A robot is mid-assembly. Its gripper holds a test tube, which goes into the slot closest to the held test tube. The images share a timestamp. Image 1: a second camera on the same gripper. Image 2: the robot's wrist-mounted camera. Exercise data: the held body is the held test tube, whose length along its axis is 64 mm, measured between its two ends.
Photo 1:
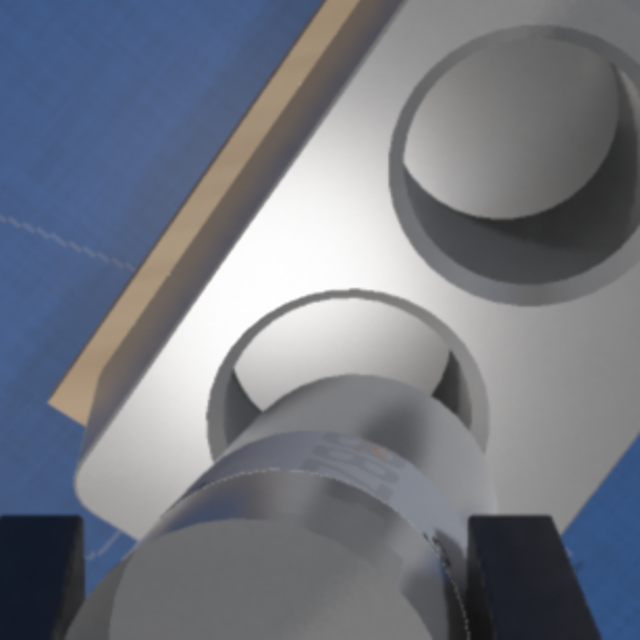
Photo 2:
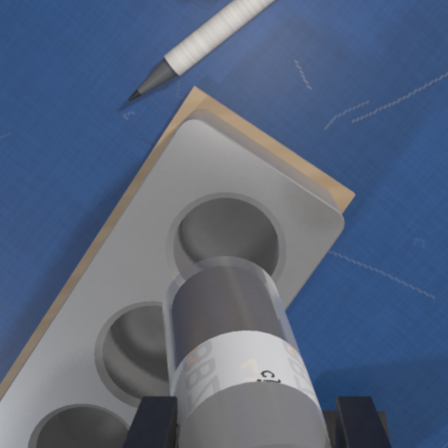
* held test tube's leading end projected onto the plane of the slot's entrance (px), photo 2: [226, 266]
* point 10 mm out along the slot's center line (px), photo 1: [351, 457]
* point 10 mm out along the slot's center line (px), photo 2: [224, 261]
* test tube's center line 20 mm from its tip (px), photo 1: [335, 558]
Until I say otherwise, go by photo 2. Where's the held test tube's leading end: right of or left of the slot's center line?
right
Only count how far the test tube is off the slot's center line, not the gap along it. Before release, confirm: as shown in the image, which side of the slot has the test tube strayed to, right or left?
Right
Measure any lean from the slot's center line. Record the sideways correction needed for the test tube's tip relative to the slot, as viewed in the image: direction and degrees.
Right, 11°
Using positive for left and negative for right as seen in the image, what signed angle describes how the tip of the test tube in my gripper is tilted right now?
11°
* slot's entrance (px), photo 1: [347, 422]
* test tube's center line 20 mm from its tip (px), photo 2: [231, 353]
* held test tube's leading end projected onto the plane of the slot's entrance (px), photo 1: [348, 387]
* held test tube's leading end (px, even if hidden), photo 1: [360, 509]
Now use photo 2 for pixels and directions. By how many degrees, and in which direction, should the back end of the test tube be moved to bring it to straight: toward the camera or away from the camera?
11°, toward the camera
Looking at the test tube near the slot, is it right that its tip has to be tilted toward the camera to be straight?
No
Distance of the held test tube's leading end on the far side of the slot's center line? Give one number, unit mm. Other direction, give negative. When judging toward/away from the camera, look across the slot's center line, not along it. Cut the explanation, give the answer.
4
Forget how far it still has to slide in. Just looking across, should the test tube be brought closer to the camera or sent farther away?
closer
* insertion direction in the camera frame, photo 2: [0.00, -0.21, 0.98]
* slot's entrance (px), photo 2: [225, 251]
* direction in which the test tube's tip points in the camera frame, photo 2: [-0.16, -0.42, 0.89]
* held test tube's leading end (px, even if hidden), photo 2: [220, 305]
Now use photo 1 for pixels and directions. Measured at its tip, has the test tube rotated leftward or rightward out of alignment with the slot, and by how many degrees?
Rightward, 8°
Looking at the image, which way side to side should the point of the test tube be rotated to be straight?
Left
